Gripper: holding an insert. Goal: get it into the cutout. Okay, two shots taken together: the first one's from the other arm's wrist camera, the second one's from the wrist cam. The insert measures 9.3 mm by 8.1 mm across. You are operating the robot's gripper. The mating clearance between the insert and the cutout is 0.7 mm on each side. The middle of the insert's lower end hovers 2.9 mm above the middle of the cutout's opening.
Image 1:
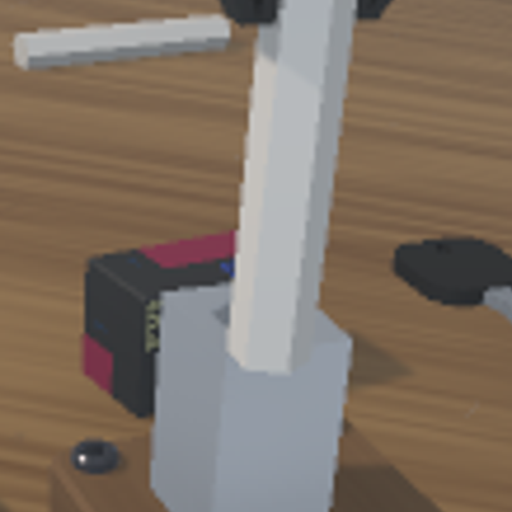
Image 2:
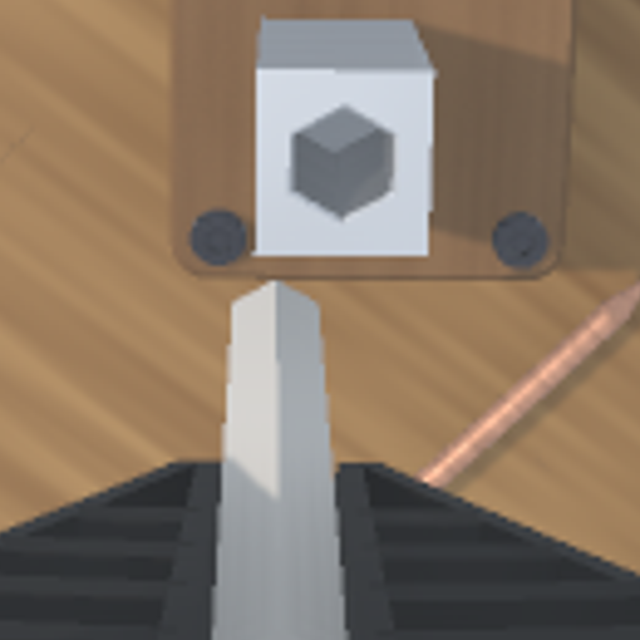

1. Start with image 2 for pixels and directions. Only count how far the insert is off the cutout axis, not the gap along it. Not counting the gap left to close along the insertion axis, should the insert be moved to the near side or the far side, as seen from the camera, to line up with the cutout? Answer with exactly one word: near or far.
near
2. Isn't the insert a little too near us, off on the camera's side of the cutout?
No
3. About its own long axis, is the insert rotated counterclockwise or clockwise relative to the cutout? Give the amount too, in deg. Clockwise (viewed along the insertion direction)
0.0°
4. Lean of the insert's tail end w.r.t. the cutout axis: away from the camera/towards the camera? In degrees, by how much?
0.0°
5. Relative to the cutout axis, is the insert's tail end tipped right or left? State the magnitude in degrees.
0.5° right
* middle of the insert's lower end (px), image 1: [268, 355]
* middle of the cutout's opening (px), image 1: [256, 315]
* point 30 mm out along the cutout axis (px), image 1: [280, 66]
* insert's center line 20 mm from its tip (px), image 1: [288, 182]
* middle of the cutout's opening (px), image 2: [343, 164]
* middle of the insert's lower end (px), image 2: [275, 325]
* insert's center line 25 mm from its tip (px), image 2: [276, 434]
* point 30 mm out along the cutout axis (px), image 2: [357, 265]
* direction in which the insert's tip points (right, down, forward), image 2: [-0.02, -0.22, 0.98]
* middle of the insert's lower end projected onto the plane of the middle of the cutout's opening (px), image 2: [275, 315]
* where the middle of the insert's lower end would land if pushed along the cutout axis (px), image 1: [266, 379]
